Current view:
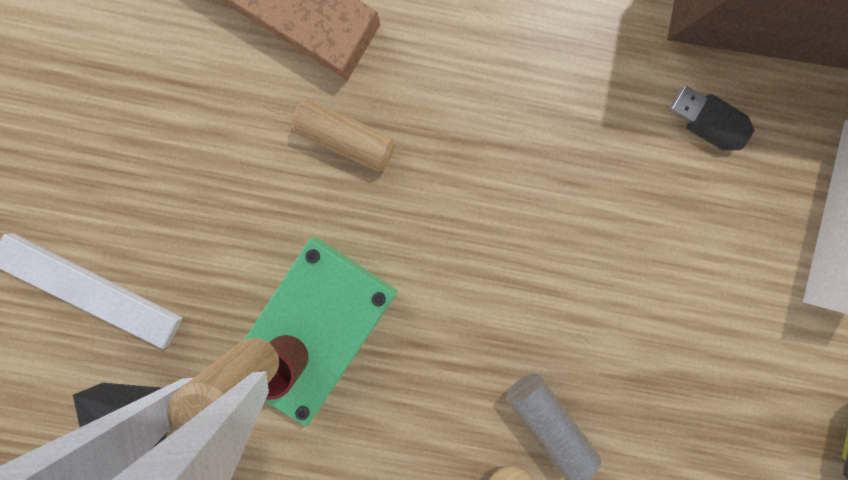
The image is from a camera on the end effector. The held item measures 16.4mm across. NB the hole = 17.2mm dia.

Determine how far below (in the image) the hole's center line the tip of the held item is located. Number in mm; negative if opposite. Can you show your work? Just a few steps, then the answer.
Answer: Tip at (256, 359), hole at (269, 375)
Gap along the axis ≈ 24.6 mm
Pushed straight in, it lands at (278, 339)
Its miss has a component of 36.7 px toward the top of the picture
Scale that way ≈ 2.44 px/mm
Offset = 36.7 / 2.44 = 15.0 mm
Final answer: -15.0
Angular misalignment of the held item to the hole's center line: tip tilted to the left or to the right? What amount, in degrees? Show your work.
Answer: Tip at (256, 359)
30 mm back along its center line: (219, 394)
If it were straight, that would be at (219, 394)
The difference has a component of 0.0 px to the left
At about 3.57 px/mm, that's 0.0 / 3.57 = 0.0 mm
Its rear end leans asin(0.0 / 30) = 0° that way
Final answer: 0 degrees
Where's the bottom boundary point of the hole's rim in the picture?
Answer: (270, 396)
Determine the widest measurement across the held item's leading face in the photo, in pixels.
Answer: 36
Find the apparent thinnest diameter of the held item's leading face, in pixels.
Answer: 34
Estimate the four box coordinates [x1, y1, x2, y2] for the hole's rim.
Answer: [248, 355, 290, 396]
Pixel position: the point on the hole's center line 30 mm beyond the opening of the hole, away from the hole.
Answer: (240, 408)
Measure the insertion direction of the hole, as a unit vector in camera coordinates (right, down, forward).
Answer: [-0.02, -0.09, 1.00]
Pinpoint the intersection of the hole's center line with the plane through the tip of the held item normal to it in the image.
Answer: (246, 401)
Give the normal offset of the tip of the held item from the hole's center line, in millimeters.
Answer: 15.5
